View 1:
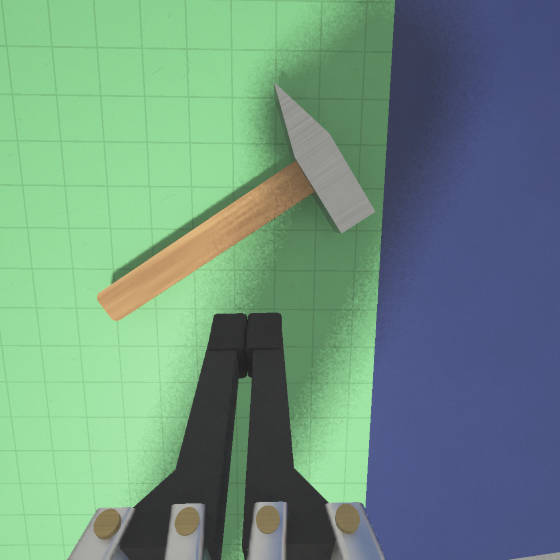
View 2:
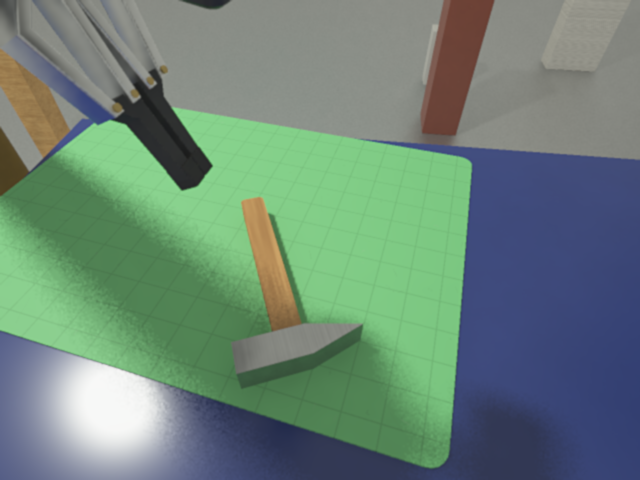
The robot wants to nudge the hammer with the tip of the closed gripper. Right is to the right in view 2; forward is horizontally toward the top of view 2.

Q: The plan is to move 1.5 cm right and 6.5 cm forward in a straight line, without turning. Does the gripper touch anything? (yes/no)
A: no
